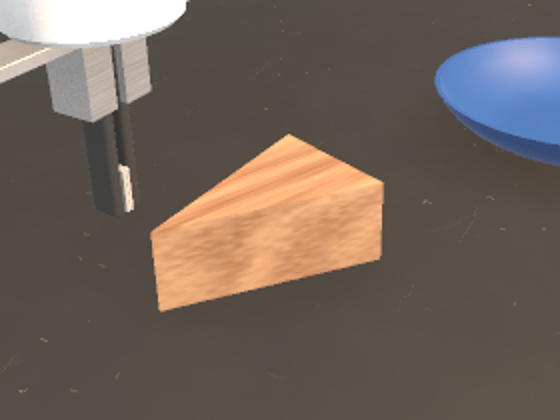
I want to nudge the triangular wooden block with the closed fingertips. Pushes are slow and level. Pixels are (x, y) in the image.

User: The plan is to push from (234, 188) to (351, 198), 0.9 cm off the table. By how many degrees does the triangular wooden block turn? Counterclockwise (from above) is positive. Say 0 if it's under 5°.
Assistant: -39
